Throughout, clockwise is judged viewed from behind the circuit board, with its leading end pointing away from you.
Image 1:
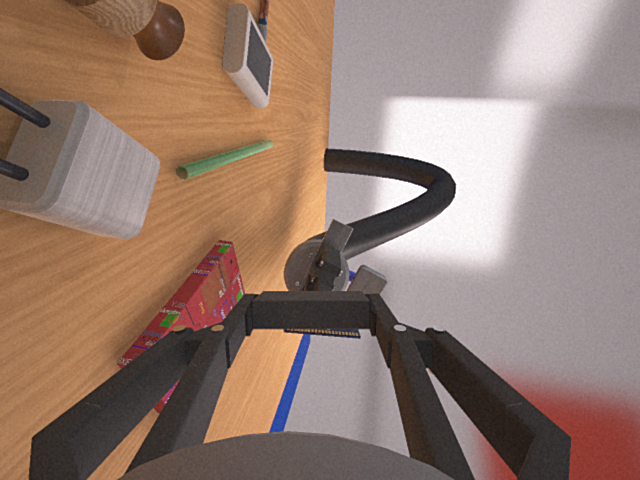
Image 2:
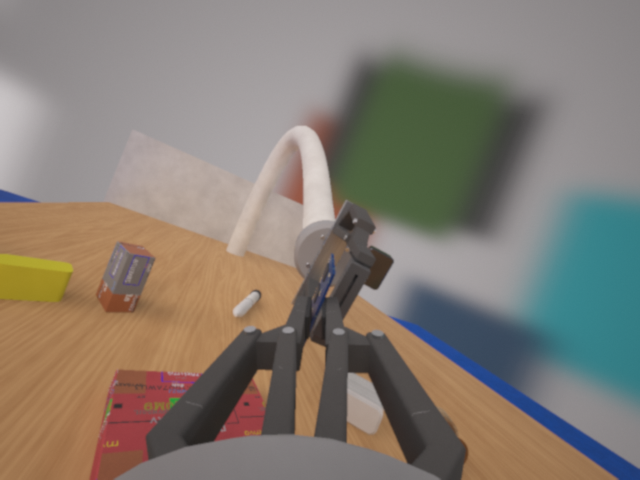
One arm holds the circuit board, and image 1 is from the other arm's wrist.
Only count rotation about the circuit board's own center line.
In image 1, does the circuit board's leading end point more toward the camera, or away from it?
toward
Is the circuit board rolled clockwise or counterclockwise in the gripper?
clockwise
